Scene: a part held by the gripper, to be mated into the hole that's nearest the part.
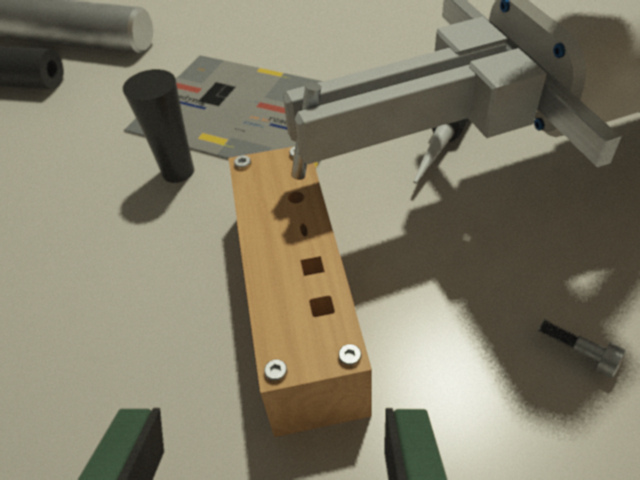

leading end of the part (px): [298, 175]
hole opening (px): [296, 197]
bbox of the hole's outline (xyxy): [287, 191, 304, 203]
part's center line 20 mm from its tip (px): [305, 130]
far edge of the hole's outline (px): [295, 191]
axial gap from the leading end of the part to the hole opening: 8.5 mm
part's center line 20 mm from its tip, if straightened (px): [292, 133]
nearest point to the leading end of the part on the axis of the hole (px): [294, 181]
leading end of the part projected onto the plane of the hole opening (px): [300, 191]
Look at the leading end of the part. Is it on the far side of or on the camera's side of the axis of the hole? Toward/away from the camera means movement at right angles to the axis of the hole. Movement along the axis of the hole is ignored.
far side
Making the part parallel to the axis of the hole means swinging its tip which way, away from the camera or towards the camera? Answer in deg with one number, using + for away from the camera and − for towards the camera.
4
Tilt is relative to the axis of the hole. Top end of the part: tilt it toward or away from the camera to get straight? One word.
toward
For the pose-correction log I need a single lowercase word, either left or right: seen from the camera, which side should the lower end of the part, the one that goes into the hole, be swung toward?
right
